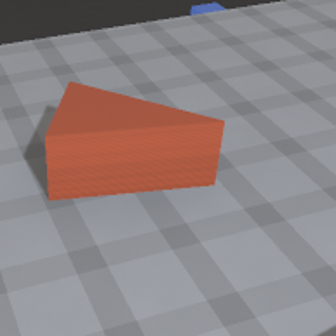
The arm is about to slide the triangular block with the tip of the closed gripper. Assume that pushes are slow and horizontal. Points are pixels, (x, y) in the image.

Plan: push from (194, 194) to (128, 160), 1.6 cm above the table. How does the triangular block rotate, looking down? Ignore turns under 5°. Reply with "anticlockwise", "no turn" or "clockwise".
anticlockwise
